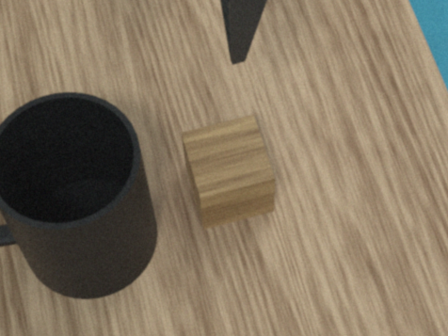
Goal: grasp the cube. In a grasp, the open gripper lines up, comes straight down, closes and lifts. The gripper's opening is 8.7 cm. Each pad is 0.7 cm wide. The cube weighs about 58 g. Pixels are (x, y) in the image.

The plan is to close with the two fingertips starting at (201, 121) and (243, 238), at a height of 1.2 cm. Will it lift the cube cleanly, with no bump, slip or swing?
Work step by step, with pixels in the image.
Way in: clear.
The fingers overlap it by 3.4 cm from their tips.
Width at the pads: 4.5 cm
Once gripped, the pads press on it head-on.
Weight: about 58 g
Center of mass: (228, 172), 0.4 cm horizontally from the middle of where it's gripped
The pads can hold that.
Answer: Yes.
